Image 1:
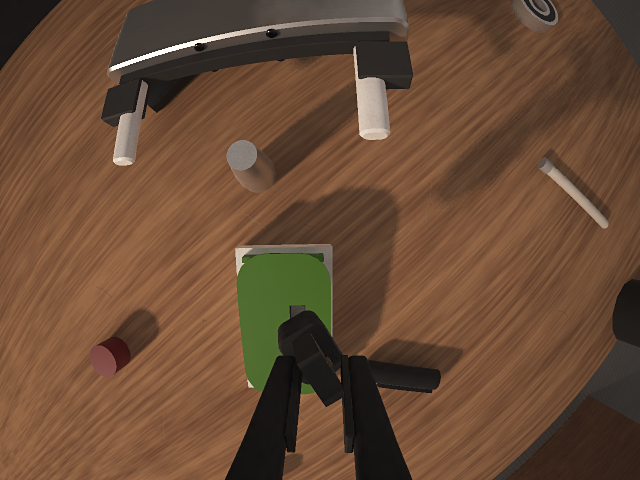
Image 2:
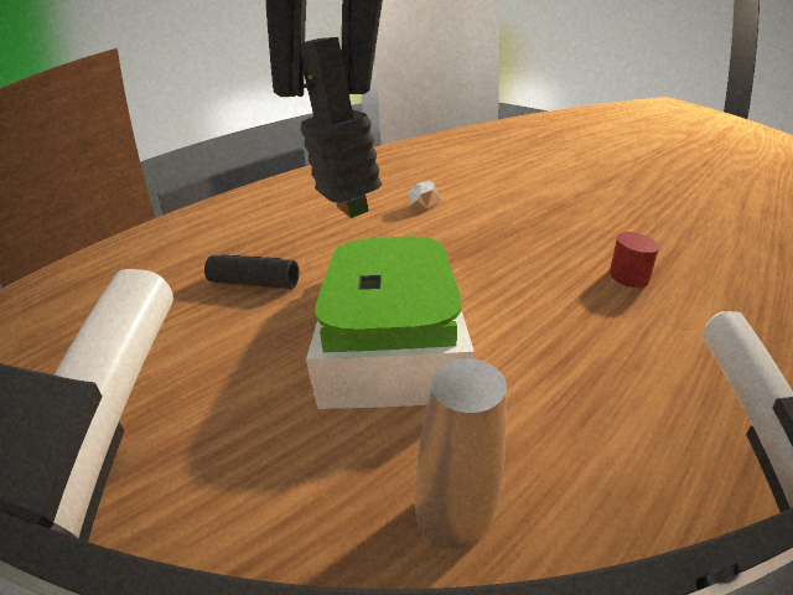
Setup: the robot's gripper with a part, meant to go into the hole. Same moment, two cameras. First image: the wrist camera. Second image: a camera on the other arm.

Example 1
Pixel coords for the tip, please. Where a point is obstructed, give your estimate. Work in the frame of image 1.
(304, 334)

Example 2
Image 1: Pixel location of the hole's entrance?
(297, 316)

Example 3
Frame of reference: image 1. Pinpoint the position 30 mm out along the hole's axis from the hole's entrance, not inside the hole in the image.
(296, 341)

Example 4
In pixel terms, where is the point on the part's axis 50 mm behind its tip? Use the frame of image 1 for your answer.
(318, 370)

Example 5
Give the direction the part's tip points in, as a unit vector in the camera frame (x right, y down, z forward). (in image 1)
[-0.14, 0.07, 0.99]

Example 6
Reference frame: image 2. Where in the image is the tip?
(352, 209)

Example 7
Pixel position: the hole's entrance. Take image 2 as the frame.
(369, 282)

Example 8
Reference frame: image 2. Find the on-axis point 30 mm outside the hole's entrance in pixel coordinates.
(363, 203)

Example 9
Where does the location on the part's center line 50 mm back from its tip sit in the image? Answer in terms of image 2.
(322, 66)

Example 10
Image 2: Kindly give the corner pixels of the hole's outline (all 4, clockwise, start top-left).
(361, 276), (379, 275), (378, 288), (359, 289)

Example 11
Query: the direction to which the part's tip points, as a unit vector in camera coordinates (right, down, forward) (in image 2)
[0.14, 0.77, 0.63]

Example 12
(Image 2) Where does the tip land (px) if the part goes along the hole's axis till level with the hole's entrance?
(359, 286)

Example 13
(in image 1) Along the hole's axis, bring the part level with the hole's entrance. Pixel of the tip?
(304, 310)

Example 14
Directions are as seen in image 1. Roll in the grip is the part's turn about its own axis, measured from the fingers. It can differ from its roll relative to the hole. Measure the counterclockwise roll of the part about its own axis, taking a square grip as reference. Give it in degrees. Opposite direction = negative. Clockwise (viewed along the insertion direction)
30.3

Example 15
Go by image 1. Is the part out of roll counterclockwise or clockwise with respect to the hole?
counterclockwise

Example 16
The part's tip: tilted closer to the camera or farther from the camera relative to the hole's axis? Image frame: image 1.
farther

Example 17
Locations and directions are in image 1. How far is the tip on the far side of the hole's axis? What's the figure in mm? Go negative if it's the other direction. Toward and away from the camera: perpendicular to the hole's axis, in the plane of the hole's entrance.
-3.3

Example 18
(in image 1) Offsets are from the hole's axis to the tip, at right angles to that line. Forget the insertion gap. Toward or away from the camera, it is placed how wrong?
Too much toward the camera

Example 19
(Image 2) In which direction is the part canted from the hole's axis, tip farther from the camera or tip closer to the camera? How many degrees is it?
farther, 12.2 degrees
